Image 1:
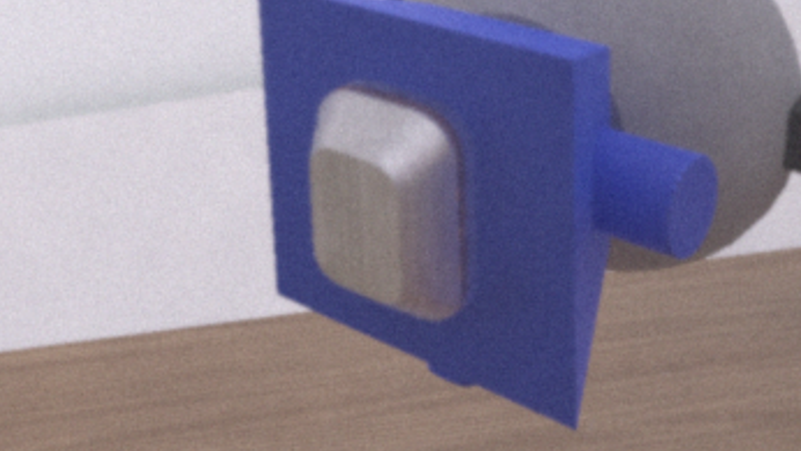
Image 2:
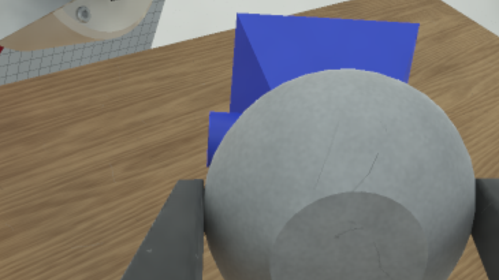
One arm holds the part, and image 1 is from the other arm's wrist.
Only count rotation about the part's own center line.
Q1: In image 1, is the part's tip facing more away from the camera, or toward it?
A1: toward
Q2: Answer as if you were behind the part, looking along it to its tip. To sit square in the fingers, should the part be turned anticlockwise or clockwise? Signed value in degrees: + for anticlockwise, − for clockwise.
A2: 4
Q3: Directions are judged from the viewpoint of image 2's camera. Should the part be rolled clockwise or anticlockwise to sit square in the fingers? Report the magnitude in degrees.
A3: 4° anticlockwise
